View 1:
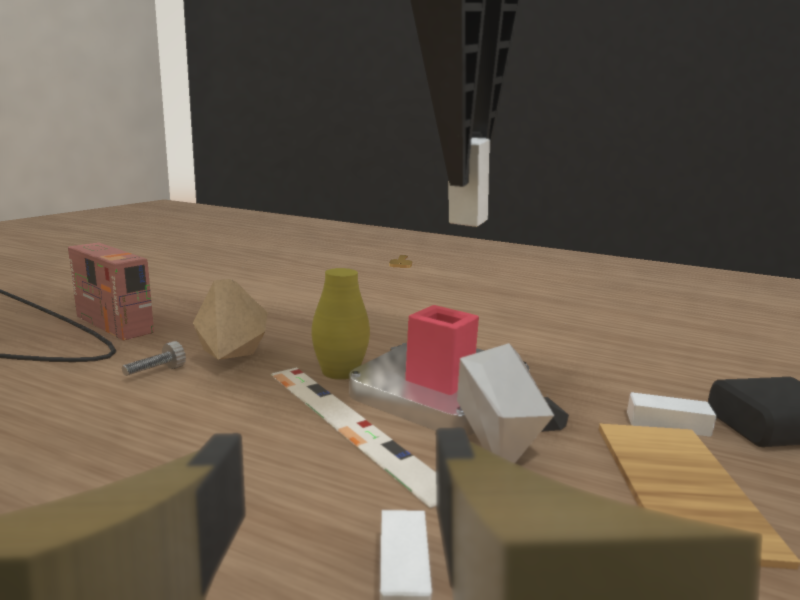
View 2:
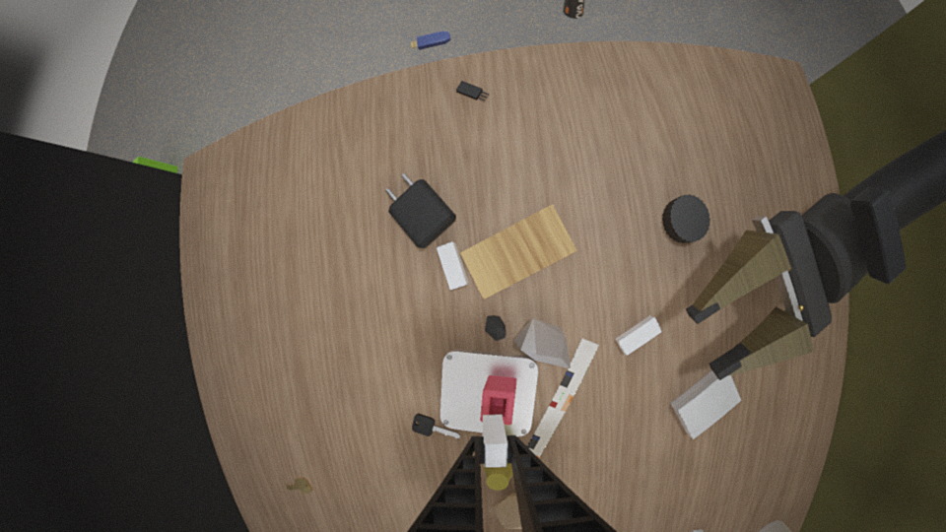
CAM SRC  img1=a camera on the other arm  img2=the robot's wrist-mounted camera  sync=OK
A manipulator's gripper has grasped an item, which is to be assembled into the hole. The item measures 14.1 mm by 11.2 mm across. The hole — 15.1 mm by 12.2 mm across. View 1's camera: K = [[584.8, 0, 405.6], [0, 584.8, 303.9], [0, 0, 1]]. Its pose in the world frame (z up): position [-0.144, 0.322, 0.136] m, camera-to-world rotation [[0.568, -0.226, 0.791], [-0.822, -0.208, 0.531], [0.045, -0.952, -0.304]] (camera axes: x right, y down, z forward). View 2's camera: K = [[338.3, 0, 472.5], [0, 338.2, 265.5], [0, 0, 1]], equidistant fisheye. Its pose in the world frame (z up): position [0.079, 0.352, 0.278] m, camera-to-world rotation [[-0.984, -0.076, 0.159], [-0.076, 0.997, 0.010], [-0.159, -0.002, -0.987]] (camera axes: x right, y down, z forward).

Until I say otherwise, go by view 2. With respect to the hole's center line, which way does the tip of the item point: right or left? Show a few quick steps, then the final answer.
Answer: Tip at x=492, y=424
30 mm back along its center line: x=495, y=450
If it were straight, that would be at x=485, y=449
The difference has a component of 9.1 px right
At about 1.94 px/mm, that's 9.1 / 1.94 = 4.7 mm
Its back end leans asin(4.7 / 30) = 9° that way, so its tip points left
Final answer: Left
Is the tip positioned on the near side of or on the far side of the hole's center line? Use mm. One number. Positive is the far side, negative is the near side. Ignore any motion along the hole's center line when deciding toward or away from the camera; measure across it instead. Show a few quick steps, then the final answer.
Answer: View 2: tip at x=492, y=424, hole at x=497, y=407
View 1: tip at x=468, y=221, hole at x=444, y=315
Let g be the gap along the axis, d the offset away from view 2's camera, and s the offset to the right in view 2
s ≈ -0.8 mm
In view 2 it looks 10.9 mm out along the axis: 0.41 g + 0.91 d = 10.9
In view 1 it looks 43.2 mm out along the axis: 0.95 g + 0.19 d - 0.26 s = 43.2
Solving: g = 47.1 mm, d = -9.2 mm
Final answer: -9.2
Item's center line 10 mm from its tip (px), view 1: x=468, y=200
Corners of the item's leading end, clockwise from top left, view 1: x=450, y=223, x=460, y=217, x=485, y=220, x=476, y=226
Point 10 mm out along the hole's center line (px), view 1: x=445, y=296
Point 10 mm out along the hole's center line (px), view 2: x=496, y=413
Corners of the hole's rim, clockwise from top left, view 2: x=490, y=397, x=506, y=399, x=504, y=417, x=488, y=415
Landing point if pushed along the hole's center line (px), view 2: x=498, y=396
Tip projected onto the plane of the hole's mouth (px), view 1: x=460, y=320
